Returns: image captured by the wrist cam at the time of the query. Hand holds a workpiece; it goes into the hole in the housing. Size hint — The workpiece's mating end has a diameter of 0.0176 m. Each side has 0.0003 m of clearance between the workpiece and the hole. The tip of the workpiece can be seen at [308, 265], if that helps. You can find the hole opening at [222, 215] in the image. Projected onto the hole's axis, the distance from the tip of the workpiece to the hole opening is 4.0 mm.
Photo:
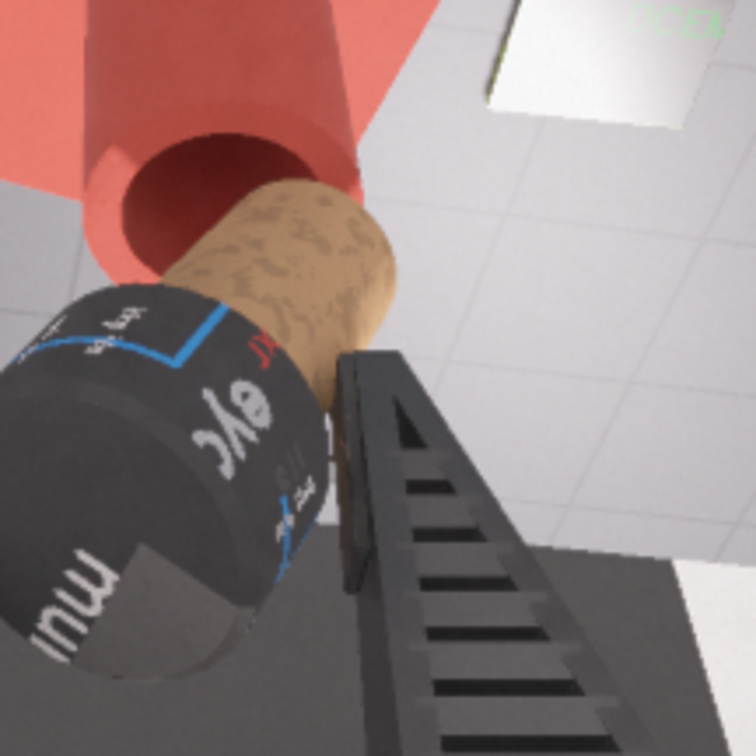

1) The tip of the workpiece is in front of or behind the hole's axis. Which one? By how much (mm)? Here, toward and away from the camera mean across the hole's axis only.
Behind, 3.3 mm
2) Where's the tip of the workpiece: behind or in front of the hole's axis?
Behind
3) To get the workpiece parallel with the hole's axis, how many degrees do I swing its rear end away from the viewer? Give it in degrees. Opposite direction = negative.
16
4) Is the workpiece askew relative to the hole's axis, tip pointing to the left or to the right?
Right
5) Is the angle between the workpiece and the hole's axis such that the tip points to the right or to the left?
Right
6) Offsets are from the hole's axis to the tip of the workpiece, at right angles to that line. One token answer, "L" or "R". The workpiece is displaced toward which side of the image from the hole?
R
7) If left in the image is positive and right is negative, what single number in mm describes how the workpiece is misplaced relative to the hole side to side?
-7.0 mm
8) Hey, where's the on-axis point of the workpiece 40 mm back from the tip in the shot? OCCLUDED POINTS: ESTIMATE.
[110, 511]
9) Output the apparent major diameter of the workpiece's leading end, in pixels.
185 px
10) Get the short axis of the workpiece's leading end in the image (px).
154 px
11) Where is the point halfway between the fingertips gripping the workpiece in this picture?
[152, 376]
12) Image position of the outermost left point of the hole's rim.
[121, 225]
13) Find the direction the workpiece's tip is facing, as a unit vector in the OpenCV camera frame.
[0.43, -0.44, 0.79]
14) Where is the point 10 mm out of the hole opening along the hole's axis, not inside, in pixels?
[228, 291]
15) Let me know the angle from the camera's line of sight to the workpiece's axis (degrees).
33°
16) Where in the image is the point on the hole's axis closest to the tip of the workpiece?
[224, 244]
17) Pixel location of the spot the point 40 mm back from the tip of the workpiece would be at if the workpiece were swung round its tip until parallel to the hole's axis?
[355, 639]
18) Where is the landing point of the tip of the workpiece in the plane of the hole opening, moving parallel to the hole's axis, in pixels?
[304, 235]
